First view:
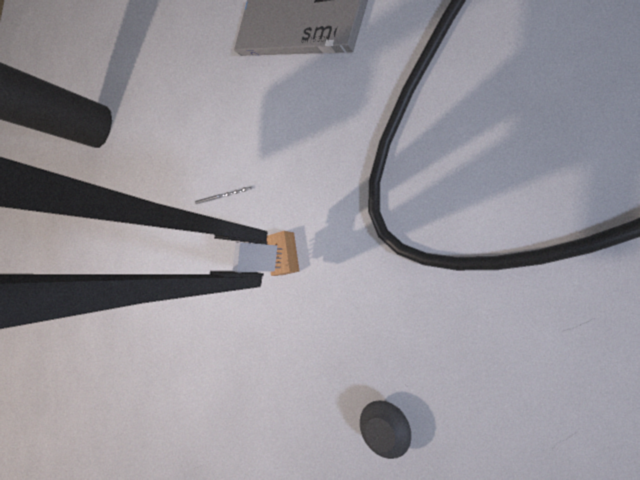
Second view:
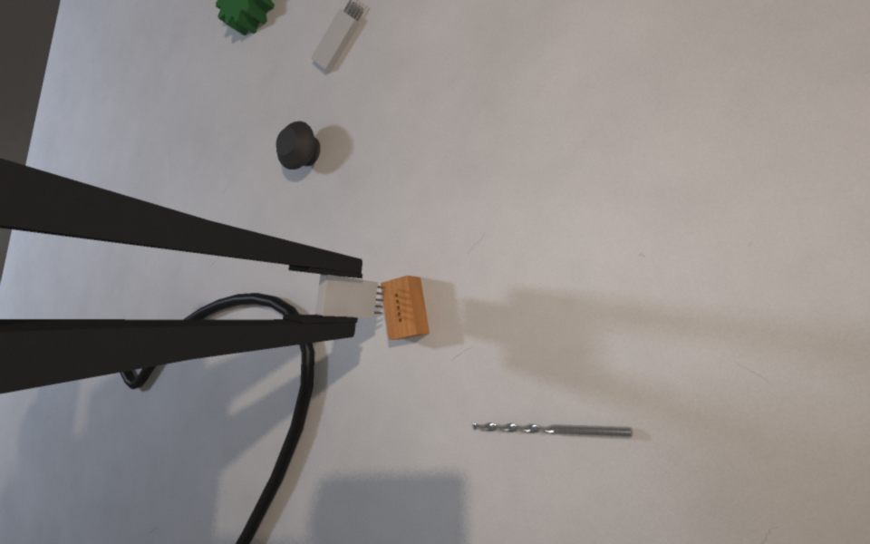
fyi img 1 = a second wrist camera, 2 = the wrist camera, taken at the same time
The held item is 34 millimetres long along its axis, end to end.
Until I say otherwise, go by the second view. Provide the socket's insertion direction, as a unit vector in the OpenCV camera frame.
[0.50, 0.09, 0.86]
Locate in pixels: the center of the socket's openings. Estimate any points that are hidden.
(397, 307)
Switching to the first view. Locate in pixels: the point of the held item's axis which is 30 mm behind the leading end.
(242, 257)
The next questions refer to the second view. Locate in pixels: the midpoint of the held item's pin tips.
(382, 300)
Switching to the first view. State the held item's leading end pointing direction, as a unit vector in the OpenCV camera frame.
[0.50, 0.07, 0.86]
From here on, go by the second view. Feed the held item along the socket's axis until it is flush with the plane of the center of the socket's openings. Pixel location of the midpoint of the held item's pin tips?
(387, 300)
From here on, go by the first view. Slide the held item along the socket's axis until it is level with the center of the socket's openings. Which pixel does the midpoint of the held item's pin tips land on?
(284, 258)
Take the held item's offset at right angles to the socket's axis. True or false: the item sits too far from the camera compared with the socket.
False
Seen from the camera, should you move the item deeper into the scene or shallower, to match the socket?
Deeper
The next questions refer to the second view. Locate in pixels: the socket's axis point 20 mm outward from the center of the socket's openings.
(366, 306)
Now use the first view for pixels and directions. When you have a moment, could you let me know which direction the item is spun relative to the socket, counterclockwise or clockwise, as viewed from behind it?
Clockwise
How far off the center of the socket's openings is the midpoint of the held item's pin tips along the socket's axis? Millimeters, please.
3 mm
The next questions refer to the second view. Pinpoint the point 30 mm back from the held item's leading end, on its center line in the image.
(329, 295)
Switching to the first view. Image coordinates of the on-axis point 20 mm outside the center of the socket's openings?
(253, 251)
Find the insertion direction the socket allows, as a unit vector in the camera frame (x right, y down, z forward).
[0.51, 0.09, 0.86]
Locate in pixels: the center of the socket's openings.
(277, 253)
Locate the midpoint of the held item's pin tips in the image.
(281, 258)
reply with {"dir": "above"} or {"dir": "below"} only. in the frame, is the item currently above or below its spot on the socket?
{"dir": "below"}
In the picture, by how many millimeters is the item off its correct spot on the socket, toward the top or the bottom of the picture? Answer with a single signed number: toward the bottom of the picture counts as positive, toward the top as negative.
+3 mm
